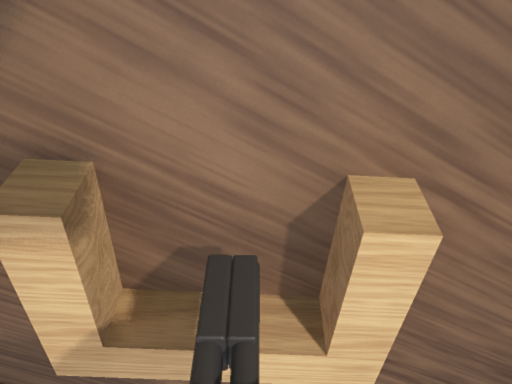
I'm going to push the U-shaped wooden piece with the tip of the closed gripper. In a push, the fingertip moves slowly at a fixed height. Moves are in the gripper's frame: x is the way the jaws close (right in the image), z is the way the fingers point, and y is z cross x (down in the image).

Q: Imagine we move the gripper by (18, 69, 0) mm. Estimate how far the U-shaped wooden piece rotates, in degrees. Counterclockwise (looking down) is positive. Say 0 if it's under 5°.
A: -7

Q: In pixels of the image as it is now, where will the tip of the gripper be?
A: (278, 371)

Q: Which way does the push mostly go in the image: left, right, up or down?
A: down

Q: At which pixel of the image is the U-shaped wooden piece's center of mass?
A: (218, 304)

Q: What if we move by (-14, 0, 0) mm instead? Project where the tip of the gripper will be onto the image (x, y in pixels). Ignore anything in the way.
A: (193, 271)
